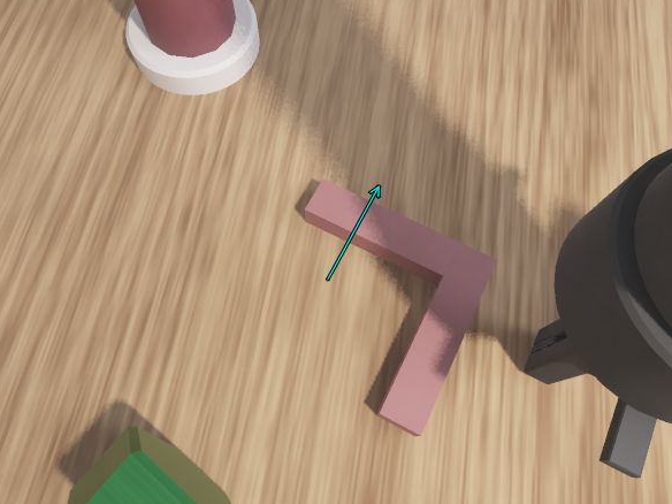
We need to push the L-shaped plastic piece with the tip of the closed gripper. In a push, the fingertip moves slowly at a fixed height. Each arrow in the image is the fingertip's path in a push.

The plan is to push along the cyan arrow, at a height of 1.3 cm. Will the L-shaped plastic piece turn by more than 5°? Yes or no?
Yes
